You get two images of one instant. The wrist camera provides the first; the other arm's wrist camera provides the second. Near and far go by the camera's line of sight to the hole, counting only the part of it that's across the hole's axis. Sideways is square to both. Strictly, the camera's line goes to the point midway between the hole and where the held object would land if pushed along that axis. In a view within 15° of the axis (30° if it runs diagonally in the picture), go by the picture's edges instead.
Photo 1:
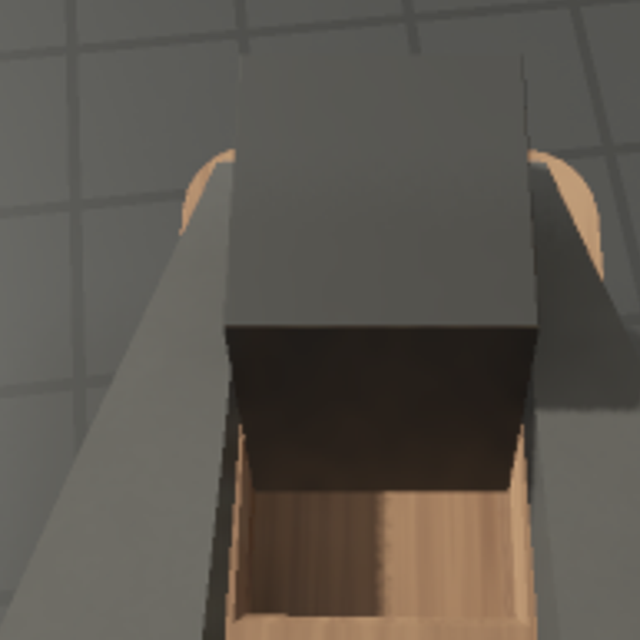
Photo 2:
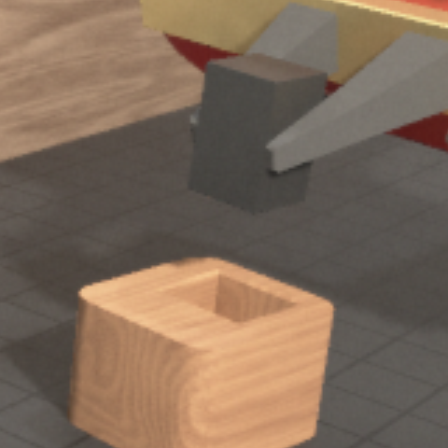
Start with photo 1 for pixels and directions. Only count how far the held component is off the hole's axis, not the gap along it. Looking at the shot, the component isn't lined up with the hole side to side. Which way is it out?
Left
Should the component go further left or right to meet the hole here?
right
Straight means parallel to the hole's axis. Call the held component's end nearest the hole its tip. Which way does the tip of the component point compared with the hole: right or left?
Right
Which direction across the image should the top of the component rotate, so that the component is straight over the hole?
Right
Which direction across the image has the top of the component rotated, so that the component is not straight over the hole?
Left
